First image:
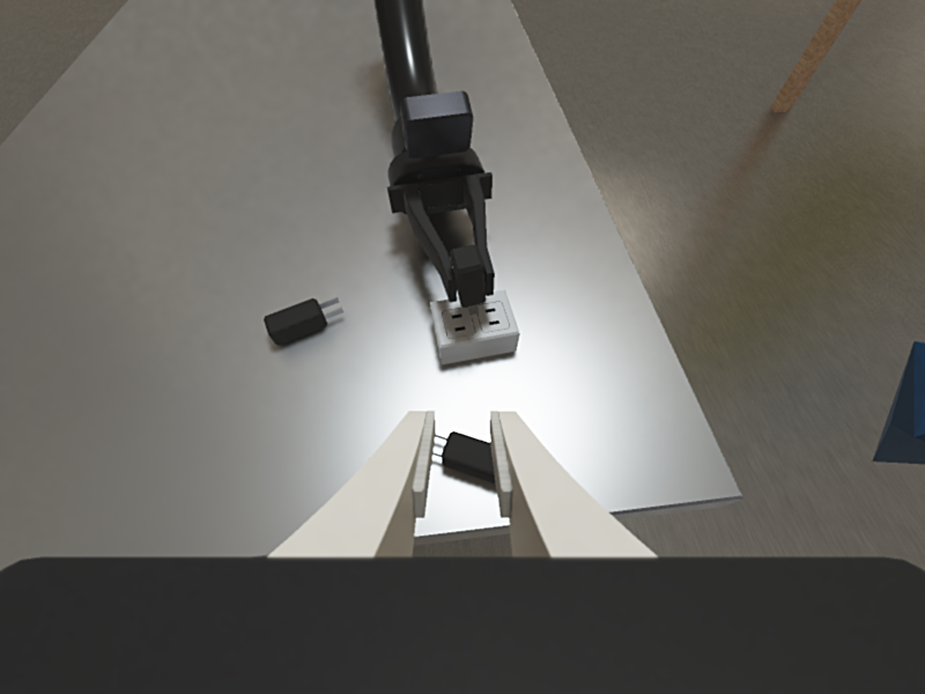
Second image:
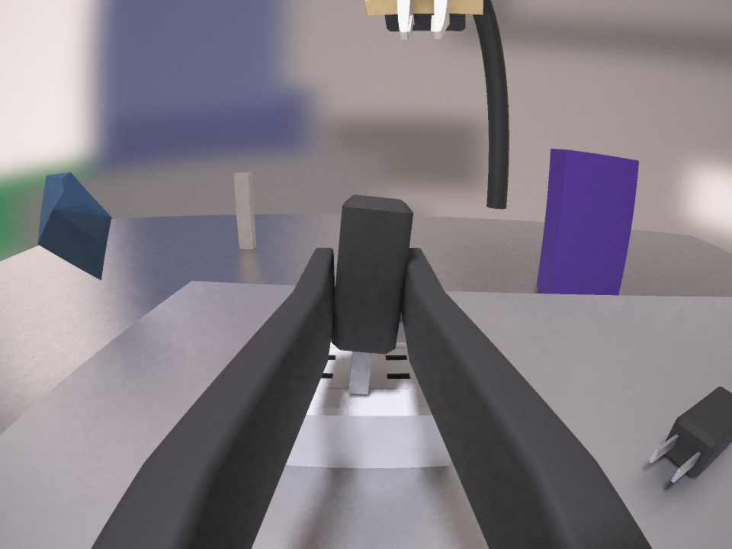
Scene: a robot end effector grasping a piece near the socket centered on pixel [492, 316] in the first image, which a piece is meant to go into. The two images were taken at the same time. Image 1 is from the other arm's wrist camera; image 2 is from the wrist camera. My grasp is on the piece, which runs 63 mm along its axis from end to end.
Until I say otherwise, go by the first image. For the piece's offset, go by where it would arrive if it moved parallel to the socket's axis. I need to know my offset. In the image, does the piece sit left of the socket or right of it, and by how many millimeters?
Left of it, 16.2 mm

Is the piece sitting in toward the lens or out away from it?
out

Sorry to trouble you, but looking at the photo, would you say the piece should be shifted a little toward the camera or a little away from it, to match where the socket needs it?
toward

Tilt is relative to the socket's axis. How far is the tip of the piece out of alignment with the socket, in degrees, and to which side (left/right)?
4.3 degrees, right

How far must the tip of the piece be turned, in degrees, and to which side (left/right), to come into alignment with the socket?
4.3 degrees, left

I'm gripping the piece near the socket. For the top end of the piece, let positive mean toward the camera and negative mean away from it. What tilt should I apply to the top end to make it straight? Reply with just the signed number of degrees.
-5.6
